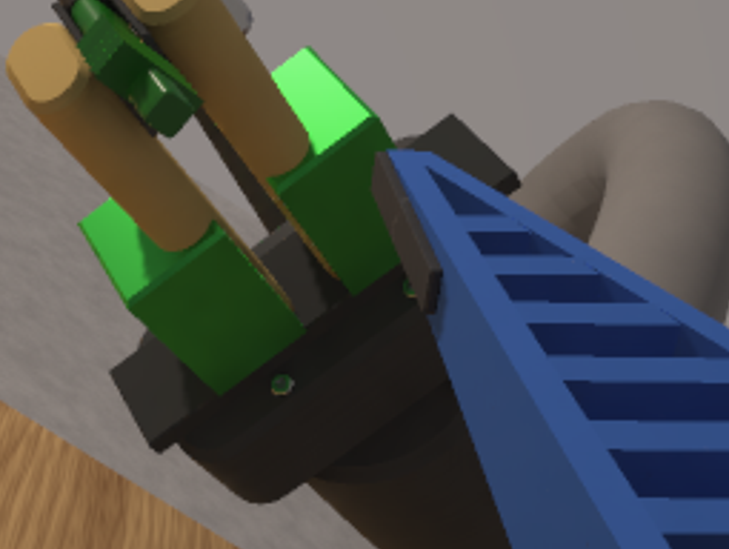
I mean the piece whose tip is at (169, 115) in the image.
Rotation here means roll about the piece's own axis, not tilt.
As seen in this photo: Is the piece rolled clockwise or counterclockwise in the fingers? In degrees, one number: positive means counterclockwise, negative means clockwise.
14
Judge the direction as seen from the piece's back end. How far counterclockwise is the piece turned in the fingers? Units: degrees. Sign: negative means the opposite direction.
-14
